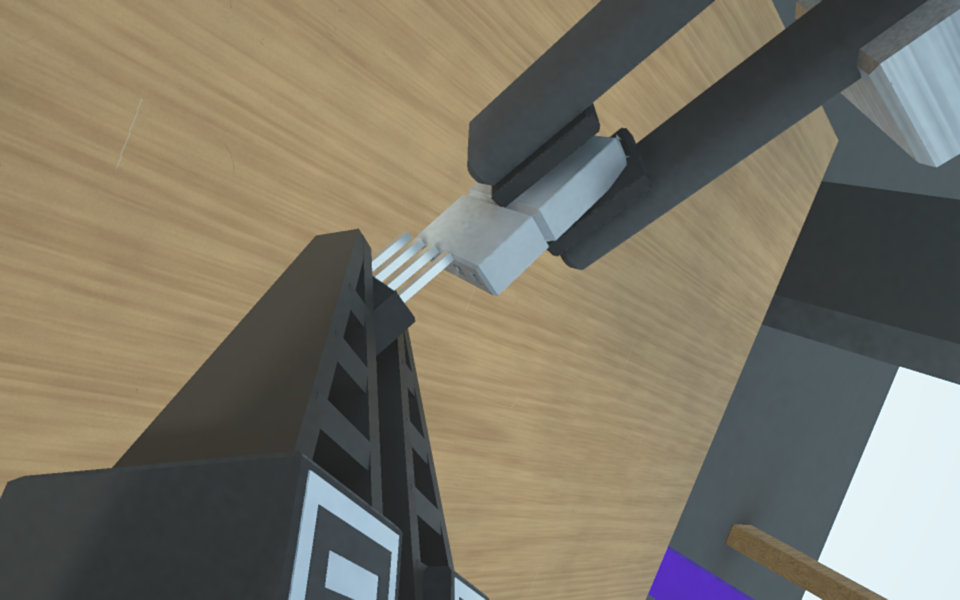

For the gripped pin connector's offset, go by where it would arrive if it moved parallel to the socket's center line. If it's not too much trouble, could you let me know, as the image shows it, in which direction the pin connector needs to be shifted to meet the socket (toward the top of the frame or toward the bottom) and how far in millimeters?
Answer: Toward the bottom of the frame, 3.9 mm

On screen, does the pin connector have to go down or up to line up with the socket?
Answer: Down

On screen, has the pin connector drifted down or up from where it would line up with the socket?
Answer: Up

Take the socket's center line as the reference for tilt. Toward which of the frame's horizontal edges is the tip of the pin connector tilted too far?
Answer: Toward the bottom edge

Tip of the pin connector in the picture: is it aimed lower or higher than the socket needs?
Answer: lower

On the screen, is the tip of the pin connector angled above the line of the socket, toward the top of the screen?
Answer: No

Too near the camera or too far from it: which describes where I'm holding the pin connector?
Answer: Too far from it.

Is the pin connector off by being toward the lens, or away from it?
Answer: Away from the lens, 0.8 mm.
